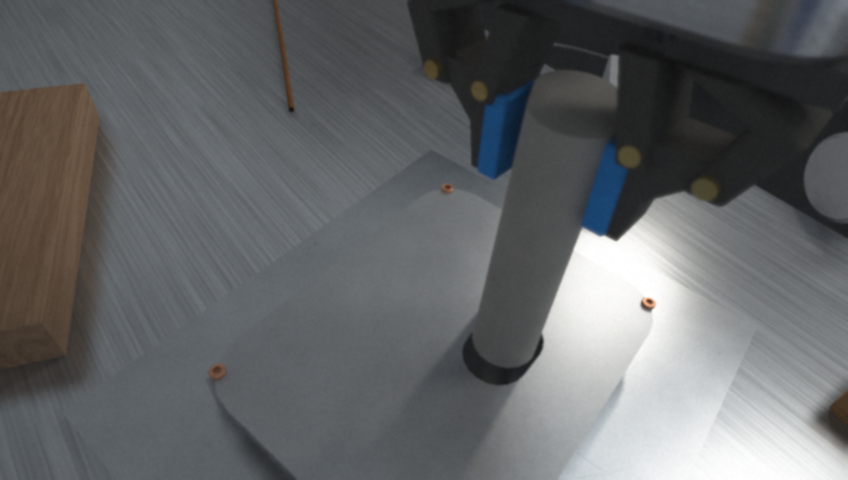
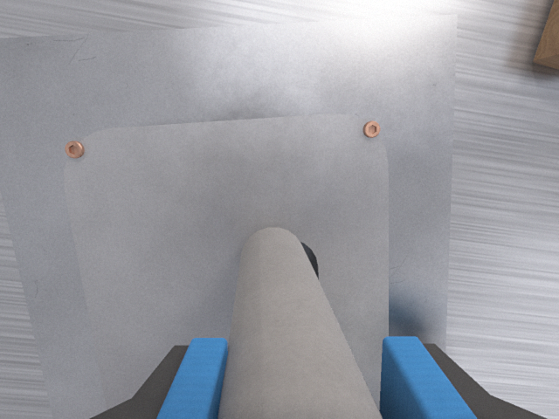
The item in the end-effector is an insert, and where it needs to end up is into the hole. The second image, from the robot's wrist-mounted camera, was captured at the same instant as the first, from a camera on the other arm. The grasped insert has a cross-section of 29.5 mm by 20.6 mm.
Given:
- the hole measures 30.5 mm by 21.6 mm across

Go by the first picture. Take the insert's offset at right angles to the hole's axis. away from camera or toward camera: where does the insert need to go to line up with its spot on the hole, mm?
toward camera, 6 mm
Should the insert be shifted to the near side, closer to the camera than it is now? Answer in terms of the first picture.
Yes
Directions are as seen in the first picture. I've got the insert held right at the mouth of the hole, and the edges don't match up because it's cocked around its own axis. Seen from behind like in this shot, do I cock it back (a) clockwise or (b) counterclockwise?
a
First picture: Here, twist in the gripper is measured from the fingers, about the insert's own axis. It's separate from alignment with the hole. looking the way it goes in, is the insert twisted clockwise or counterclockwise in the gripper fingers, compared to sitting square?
counterclockwise
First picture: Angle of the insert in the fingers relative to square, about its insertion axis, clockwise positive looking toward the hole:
-25.4°
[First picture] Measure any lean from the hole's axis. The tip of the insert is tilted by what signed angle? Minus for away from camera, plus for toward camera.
+2.1°
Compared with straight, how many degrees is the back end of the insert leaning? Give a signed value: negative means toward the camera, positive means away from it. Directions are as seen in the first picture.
+2.1°
